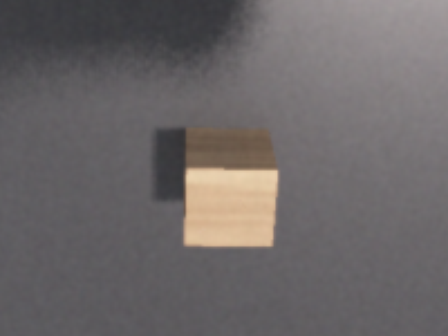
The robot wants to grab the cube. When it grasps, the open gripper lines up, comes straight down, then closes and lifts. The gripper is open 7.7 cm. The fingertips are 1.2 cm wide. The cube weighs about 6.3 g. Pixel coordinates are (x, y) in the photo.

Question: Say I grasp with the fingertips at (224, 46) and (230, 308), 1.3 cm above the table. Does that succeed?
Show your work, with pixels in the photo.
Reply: Way in: clear.
The fingers overlap it by 0.9 cm from their tips.
Width at the pads: 2.1 cm
Once gripped, the pads press on it head-on.
Weight: about 6.3 g
Center of mass: (227, 185), 0.0 cm horizontally from the middle of where it's gripped
The pads can hold that.
Answer: Yes.
